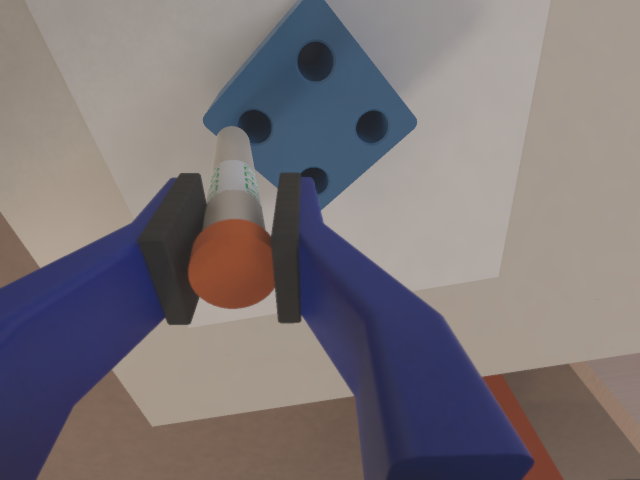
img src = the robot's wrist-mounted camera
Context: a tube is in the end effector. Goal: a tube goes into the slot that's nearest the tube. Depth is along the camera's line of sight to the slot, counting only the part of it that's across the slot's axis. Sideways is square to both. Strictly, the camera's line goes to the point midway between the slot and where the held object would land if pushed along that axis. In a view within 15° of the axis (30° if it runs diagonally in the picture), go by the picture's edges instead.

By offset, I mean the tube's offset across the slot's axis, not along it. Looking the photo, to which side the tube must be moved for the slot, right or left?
Right
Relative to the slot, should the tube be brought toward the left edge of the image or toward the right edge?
It should be brought toward the right edge.
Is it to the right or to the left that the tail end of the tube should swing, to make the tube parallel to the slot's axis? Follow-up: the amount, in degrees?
5 degrees left
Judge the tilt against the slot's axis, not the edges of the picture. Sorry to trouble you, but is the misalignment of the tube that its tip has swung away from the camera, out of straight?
Yes
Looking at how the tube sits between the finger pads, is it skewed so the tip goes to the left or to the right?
left
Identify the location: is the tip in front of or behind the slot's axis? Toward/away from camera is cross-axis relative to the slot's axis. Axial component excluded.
behind
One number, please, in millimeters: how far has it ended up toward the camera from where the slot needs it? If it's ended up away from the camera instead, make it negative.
-7.8 mm
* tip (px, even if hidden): (232, 142)
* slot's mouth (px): (254, 127)
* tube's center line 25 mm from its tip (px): (233, 157)
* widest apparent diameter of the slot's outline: 35 px
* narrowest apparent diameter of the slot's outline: 33 px
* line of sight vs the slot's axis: 17 degrees
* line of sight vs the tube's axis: 14 degrees
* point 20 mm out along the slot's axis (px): (251, 141)
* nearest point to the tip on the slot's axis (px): (253, 132)
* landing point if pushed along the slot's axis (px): (234, 137)
